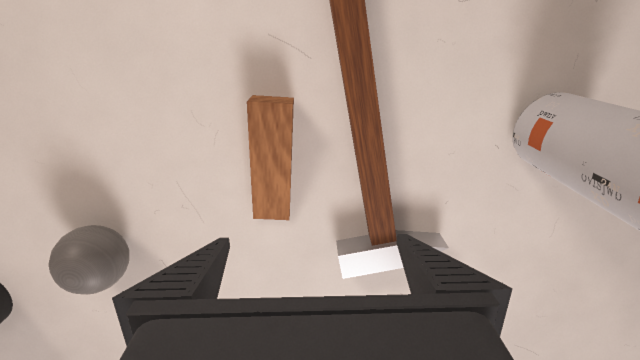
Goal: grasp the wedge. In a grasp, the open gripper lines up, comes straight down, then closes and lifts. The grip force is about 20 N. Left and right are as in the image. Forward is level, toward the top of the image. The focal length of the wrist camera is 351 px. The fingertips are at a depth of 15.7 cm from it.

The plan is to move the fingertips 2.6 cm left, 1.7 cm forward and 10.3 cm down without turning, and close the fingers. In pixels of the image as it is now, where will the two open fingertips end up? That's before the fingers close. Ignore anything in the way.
(221, 139) and (329, 137)

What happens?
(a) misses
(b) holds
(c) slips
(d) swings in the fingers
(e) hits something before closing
b

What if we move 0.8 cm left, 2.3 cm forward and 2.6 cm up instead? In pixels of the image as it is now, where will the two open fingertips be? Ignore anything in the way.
(184, 227) and (397, 222)

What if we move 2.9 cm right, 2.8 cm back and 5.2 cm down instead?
(299, 233) and (420, 231)
